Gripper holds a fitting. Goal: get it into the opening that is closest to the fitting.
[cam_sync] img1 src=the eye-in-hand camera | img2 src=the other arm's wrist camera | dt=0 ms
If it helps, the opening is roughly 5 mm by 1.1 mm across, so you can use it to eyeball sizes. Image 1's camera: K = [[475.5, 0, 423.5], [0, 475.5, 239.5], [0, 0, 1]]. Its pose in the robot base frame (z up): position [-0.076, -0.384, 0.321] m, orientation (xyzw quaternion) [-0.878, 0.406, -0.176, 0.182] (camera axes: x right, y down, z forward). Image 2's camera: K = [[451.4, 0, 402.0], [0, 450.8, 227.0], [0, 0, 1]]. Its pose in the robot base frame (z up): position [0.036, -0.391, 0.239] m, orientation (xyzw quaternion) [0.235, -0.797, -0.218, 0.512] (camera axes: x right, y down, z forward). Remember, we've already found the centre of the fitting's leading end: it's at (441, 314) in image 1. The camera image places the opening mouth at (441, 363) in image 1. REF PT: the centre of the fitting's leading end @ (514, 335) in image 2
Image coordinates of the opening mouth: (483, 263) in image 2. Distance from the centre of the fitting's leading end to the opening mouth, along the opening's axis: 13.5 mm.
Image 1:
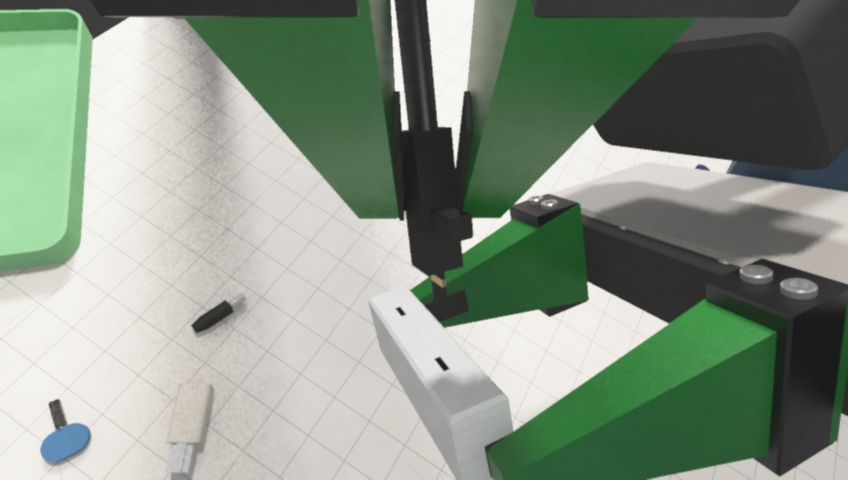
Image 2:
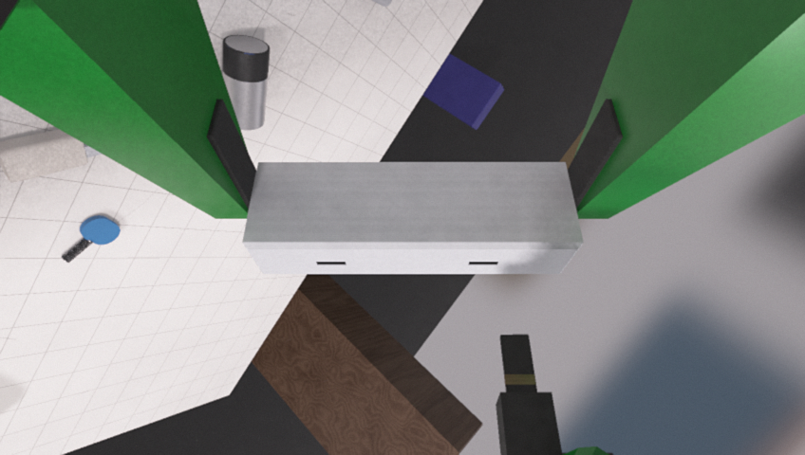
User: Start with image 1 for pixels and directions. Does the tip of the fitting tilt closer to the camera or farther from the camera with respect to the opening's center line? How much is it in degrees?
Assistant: 2° closer
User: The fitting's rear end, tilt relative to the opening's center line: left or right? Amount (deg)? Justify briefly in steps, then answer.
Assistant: Tip at (441, 314)
50 mm back along its center line: (413, 37)
If it were straight, that would be at (388, 40)
The difference has a component of 26.5 px right
At about 6.24 px/mm, that's 26.5 / 6.24 = 4.2 mm
Its rear end leans asin(4.2 / 50) = 5° that way, so its tip points left
So: 5° right
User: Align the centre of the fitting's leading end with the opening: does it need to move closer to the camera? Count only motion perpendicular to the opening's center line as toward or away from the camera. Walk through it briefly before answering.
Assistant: Image 1: tip at (441, 314), opening at (441, 363)
Image 2: tip at (514, 335), opening at (483, 263)
Let g be the gap along the axis, d the offset away from image 1's camera, and s the offset to the right in image 1
s ≈ 2.0 mm
In image 1 it looks 9.2 mm out along the axis: 0.82 g + 0.57 d - 0.01 s = 9.2
In image 2 it looks 3.8 mm across the axis (right is positive): -0.88 d + 0.47 s = 3.8
Solving: g = 13.5 mm, d = -3.2 mm
So: no
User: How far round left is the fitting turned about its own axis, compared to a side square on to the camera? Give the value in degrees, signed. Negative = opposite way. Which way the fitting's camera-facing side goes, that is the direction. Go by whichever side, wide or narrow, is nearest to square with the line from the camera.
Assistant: -25
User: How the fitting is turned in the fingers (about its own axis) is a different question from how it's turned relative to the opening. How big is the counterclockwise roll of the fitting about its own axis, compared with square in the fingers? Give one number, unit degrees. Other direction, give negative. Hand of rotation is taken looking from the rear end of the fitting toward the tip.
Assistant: 25
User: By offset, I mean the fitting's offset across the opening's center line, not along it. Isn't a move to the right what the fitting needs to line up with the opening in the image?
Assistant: No
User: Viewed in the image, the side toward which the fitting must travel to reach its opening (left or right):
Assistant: Left
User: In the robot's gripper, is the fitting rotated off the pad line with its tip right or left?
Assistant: right
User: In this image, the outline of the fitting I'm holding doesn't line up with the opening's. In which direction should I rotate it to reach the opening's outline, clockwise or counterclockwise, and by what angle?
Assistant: Clockwise, 4°.
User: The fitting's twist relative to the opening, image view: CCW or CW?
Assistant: CCW
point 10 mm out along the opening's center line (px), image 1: (433, 323)
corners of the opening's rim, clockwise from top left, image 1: (435, 358), (439, 357), (448, 368), (444, 370)
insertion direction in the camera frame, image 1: [0.18, 0.92, 0.35]
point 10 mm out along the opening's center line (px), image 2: (488, 316)
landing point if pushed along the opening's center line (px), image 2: (504, 261)
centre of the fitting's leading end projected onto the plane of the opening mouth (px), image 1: (453, 371)
